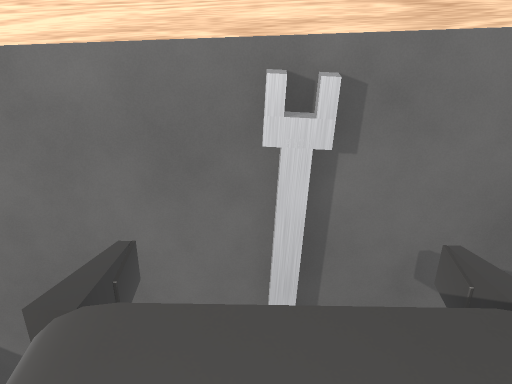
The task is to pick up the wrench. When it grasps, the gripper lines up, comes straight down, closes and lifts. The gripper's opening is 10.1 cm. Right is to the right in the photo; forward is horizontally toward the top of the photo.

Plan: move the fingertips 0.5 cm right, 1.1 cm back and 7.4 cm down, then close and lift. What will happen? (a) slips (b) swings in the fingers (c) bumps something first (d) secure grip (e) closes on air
d
